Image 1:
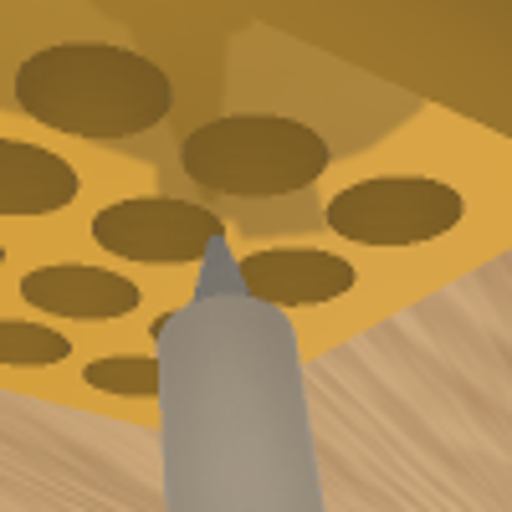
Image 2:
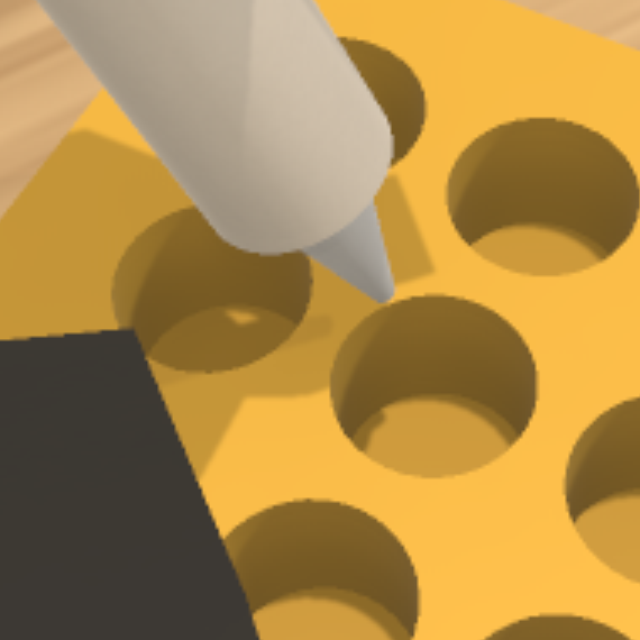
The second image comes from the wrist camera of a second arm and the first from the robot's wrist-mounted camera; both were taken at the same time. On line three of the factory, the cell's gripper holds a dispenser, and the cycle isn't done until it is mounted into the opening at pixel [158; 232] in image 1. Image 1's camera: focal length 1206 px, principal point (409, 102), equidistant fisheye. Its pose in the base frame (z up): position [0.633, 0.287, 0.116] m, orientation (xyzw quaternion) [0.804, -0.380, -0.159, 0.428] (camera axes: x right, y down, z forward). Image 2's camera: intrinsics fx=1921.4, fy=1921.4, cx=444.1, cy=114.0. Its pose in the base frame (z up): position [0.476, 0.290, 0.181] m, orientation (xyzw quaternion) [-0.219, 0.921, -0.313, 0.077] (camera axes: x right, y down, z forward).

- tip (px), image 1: (216, 240)
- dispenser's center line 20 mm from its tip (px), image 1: (227, 355)
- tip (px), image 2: (384, 292)
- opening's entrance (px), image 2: (433, 383)
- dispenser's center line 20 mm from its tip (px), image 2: (289, 156)
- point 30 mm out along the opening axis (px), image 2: (430, 176)
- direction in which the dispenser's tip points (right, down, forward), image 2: [0.35, 0.60, 0.72]
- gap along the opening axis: 3.0 mm
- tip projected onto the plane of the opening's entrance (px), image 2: (385, 311)
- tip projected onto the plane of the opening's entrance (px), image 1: (216, 220)
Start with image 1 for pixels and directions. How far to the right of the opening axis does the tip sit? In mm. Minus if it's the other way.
7.5
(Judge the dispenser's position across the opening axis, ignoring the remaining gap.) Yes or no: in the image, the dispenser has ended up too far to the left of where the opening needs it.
No
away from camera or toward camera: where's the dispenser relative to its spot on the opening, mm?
toward camera, 3.7 mm
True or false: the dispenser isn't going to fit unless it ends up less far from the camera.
False
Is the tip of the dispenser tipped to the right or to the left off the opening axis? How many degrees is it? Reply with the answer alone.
3.6 degrees left
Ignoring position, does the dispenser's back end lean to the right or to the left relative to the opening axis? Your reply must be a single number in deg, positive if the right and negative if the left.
3.6
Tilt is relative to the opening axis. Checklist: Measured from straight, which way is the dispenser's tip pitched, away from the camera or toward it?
The tip is pitched 19.8° away from the camera.
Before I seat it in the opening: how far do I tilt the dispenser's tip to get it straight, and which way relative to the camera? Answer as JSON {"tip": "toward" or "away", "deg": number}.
{"tip": "toward", "deg": 19.8}
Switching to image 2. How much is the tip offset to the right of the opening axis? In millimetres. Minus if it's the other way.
-3.9
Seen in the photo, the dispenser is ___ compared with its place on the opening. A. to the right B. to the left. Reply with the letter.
B
